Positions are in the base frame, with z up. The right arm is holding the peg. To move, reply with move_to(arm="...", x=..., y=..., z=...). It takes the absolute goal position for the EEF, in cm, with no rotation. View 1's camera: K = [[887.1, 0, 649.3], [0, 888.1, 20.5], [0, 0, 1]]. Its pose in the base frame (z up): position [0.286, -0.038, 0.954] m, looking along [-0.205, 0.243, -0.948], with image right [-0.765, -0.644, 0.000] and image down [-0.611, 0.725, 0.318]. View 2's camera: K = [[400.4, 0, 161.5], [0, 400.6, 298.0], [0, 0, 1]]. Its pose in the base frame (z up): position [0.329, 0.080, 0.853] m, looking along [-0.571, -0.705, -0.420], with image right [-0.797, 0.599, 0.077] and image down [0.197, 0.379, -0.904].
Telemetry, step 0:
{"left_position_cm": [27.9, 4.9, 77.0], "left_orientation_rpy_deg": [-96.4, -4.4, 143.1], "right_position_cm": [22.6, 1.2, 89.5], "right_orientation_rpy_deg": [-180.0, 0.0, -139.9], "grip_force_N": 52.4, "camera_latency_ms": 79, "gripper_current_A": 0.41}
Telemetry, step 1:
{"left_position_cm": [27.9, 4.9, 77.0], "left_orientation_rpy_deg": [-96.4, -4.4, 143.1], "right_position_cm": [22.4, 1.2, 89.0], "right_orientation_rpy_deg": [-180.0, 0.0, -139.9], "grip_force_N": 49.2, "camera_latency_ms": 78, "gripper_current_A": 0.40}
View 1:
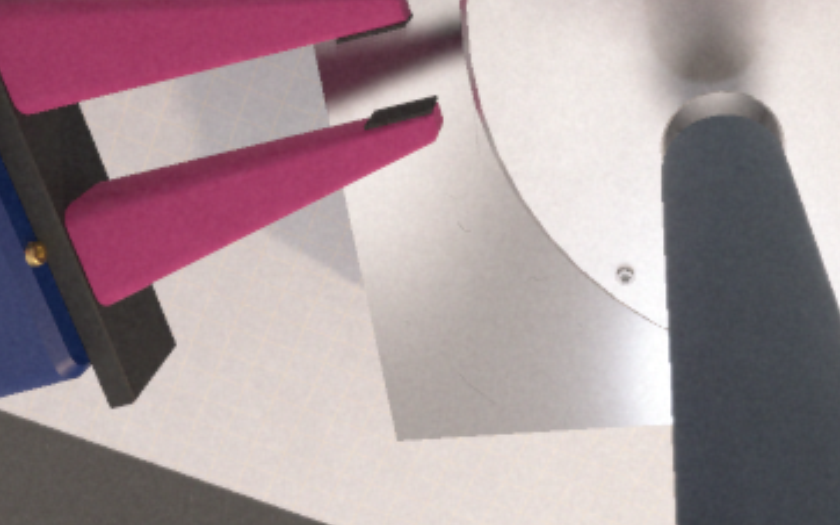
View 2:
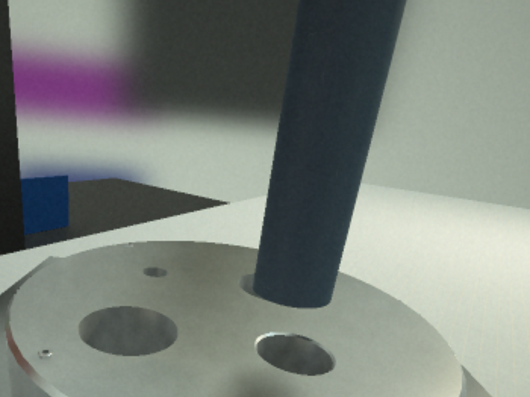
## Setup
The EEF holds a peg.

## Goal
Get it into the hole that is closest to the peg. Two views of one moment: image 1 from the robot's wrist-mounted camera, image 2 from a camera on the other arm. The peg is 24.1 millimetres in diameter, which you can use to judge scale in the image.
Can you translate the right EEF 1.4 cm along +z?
move_to(arm="right", x=22.4, y=1.2, z=90.4)
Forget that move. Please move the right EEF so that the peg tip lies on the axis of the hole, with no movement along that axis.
move_to(arm="right", x=21.9, y=1.5, z=89.0)
